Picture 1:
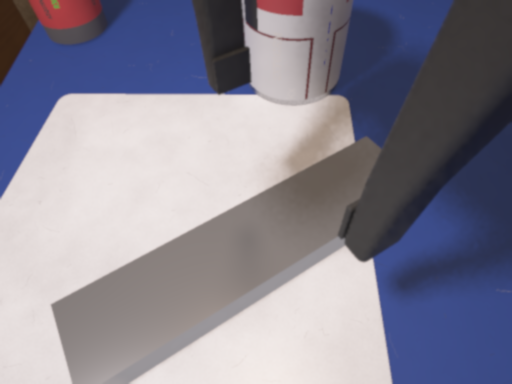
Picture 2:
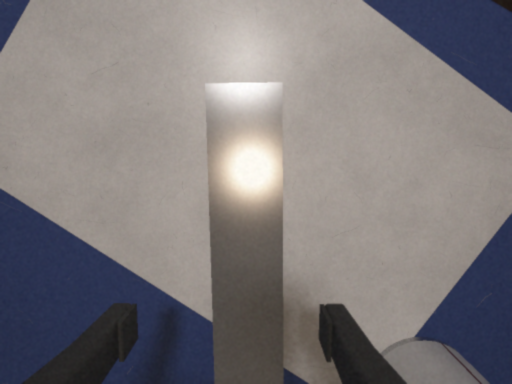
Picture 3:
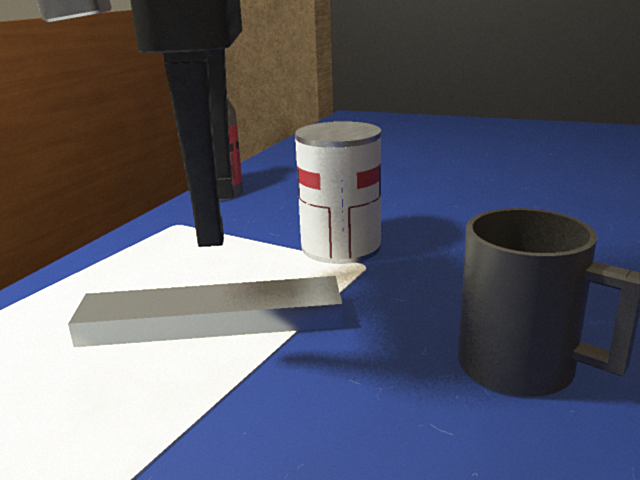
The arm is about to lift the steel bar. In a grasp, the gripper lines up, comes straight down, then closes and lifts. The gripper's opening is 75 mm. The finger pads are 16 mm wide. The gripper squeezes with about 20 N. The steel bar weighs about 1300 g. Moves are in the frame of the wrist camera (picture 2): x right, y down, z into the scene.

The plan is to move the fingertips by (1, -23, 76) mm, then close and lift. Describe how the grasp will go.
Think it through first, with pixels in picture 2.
Open fingertips: (182, 238) and (297, 239)
Their height above the table: 6 mm
Way in: clear.
The fingers overlap it by 13 mm from their tips.
Width at the pads: 44 mm
Once gripped, the pads press on it head-on.
Weight: about 1300 g
Center of mass: (246, 240), 1 mm horizontally from the middle of where it's gripped
The pads can hold that.
Answer: It's held firmly, and lifts cleanly.
